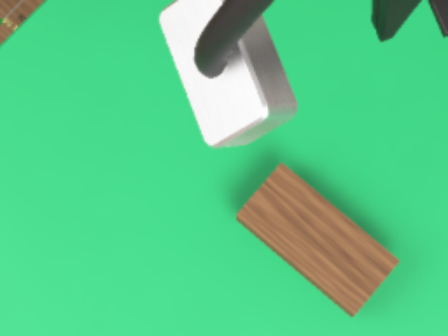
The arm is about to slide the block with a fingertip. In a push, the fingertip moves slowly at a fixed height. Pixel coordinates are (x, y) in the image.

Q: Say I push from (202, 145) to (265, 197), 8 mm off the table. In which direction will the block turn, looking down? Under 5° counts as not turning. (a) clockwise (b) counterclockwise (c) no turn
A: c
